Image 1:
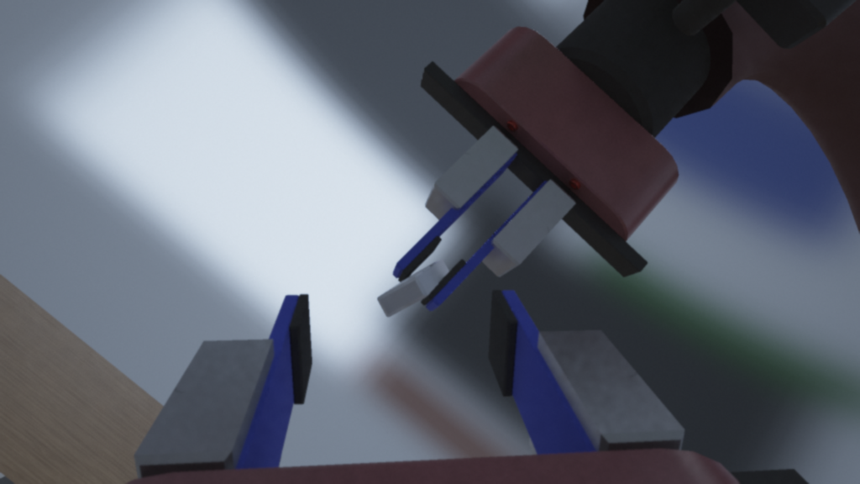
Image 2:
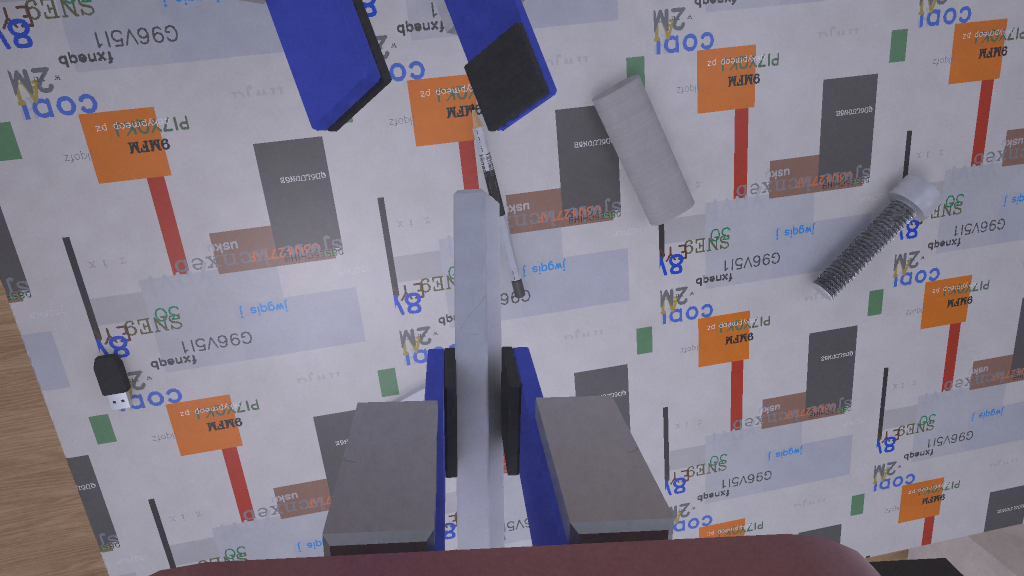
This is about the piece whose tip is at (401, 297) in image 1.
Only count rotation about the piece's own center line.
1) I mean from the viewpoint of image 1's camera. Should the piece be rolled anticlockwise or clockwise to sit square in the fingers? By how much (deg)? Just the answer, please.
17° anticlockwise
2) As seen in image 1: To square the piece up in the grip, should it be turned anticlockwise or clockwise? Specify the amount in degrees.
17° anticlockwise
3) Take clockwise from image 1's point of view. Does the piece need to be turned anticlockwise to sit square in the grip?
Yes
